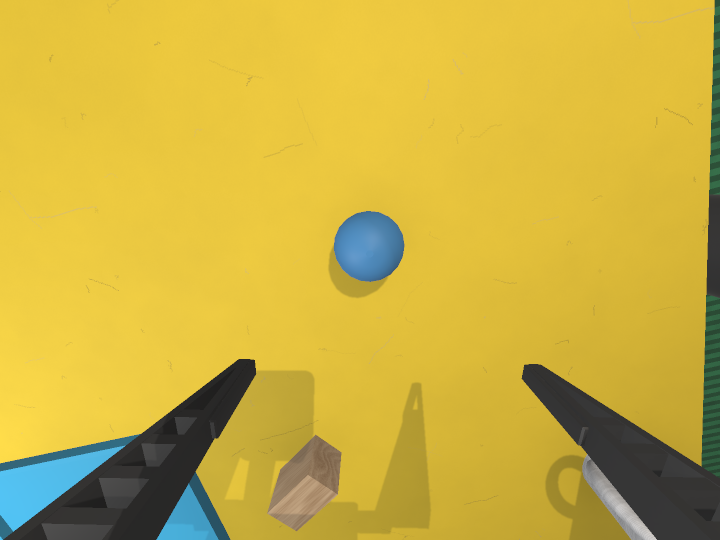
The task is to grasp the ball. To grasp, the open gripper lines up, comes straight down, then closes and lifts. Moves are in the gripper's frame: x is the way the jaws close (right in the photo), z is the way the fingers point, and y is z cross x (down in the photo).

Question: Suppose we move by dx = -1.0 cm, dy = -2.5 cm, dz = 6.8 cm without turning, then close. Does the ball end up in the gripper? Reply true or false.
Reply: false

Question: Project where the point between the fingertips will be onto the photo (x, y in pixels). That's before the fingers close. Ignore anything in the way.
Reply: [363, 258]

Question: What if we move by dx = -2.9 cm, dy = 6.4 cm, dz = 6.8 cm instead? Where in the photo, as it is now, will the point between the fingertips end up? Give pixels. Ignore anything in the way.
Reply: [330, 392]

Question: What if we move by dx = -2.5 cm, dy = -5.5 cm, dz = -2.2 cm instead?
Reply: [299, 221]

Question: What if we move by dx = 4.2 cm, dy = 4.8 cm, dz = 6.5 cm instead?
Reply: [444, 374]

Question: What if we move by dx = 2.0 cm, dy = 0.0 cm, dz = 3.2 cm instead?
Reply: [424, 328]
